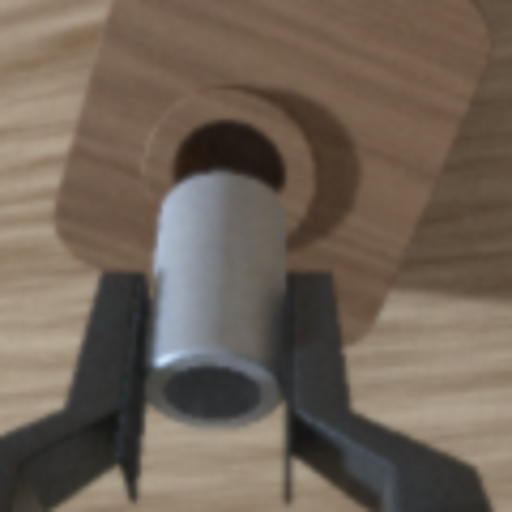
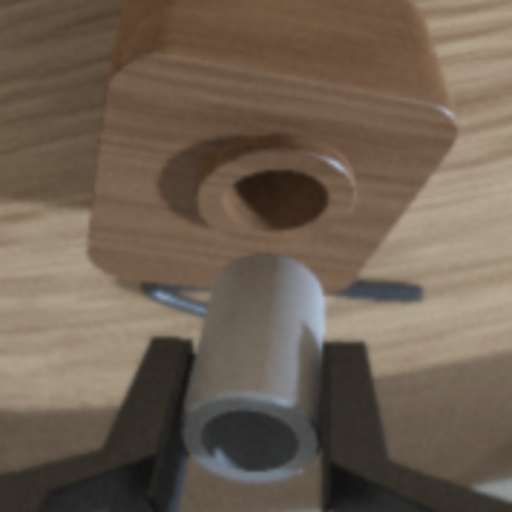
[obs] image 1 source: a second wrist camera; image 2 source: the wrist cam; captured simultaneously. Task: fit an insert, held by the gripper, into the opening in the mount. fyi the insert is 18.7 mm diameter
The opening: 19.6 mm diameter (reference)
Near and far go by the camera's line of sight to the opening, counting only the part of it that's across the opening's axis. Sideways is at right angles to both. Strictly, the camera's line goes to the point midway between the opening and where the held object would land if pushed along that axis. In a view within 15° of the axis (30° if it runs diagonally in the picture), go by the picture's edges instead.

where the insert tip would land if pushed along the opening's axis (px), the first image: (243, 176)
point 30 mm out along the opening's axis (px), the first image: (194, 243)
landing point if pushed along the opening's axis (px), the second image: (262, 203)
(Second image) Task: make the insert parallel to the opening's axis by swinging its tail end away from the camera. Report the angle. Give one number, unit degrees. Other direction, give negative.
25
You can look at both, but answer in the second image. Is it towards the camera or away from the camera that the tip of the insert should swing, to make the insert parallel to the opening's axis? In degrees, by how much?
25 degrees towards
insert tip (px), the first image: (224, 218)
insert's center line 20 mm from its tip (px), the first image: (216, 325)
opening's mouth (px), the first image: (228, 175)
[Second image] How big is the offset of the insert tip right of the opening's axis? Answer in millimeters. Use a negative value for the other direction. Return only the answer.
-2.6
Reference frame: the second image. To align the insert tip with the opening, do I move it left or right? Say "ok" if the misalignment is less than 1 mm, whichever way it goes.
right
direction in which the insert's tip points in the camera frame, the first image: [0.00, -0.78, 0.63]
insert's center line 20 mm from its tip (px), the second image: (256, 383)
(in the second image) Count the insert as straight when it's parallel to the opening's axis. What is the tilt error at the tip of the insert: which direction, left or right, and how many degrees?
Right, 6°
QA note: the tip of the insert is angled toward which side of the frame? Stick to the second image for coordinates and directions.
Right
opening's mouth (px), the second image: (276, 202)
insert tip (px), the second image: (267, 299)
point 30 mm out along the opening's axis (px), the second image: (286, 354)
